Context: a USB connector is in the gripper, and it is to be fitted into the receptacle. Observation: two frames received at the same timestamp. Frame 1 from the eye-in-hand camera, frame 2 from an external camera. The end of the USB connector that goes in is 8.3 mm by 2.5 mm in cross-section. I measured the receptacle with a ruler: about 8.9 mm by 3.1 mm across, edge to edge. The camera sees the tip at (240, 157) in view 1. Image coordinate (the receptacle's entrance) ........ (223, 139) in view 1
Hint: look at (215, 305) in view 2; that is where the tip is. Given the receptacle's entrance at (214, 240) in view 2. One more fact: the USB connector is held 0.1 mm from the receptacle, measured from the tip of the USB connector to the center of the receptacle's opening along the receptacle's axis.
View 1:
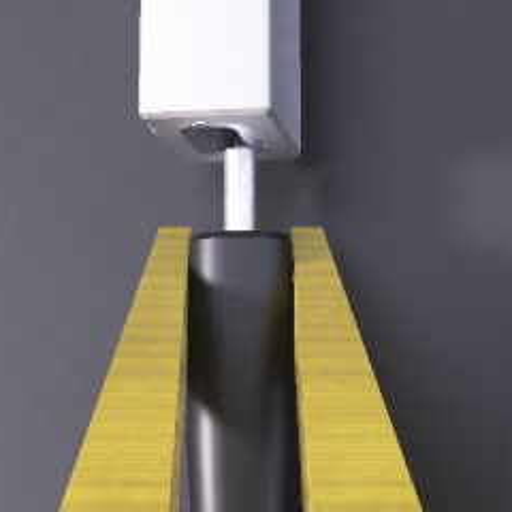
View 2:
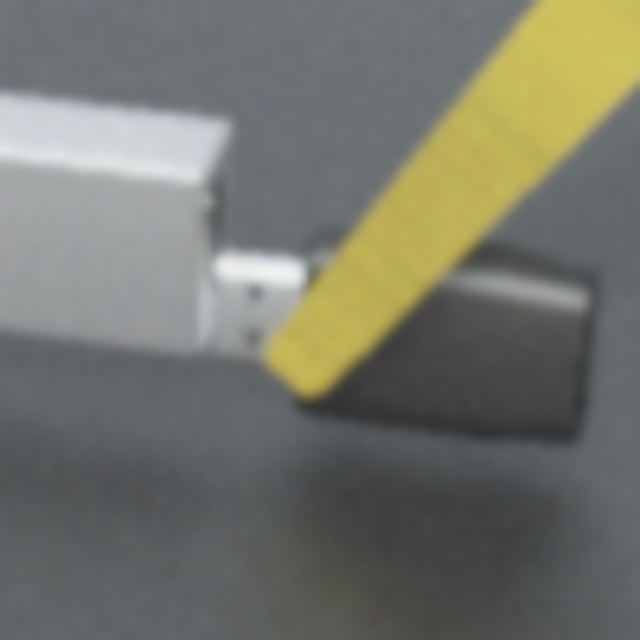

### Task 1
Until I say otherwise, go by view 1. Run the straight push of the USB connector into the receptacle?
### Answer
Not yet. Turn the USB connector 10 deg anticlockwise, as seen from its back end. Move the USB connector 1 mm to the left and 5 mm nearer to the camera. Then slide it straight in.
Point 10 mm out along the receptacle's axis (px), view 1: (223, 272)
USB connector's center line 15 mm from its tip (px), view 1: (240, 351)
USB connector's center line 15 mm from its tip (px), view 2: (413, 331)
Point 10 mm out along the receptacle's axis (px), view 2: (346, 257)
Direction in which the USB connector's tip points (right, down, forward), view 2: [-0.94, -0.12, 0.33]
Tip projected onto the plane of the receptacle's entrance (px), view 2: (213, 305)
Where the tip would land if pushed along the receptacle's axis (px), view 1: (240, 155)
